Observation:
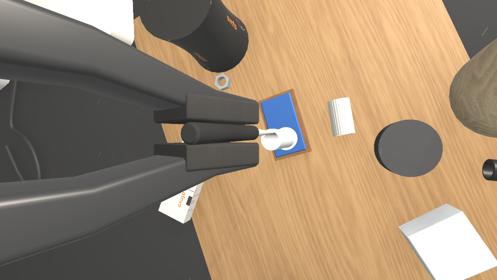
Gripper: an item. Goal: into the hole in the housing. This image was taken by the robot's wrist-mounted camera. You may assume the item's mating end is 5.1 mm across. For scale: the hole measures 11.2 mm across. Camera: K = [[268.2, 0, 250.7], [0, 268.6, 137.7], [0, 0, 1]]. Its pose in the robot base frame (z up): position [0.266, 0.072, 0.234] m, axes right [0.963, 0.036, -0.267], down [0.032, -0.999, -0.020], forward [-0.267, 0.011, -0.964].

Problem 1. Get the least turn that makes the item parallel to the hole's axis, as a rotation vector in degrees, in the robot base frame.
[0, -1, 0]
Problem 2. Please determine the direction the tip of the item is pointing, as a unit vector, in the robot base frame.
[0.10, 0.05, -0.99]
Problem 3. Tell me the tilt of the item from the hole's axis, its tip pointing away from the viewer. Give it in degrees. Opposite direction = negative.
1
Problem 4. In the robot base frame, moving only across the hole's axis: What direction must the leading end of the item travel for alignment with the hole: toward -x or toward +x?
-x
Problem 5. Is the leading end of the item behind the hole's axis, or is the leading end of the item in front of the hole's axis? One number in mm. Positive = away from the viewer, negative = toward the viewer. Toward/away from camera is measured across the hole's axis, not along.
-4.2
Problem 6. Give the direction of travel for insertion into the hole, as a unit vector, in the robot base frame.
[0.12, 0.04, -0.99]
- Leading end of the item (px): [273, 132]
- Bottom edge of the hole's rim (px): [271, 147]
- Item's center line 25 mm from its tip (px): [260, 132]
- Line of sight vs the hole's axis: 18°
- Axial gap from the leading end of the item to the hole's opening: 7.9 mm
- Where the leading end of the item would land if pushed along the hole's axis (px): [276, 132]
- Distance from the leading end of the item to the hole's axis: 6.4 mm
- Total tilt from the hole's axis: 1°
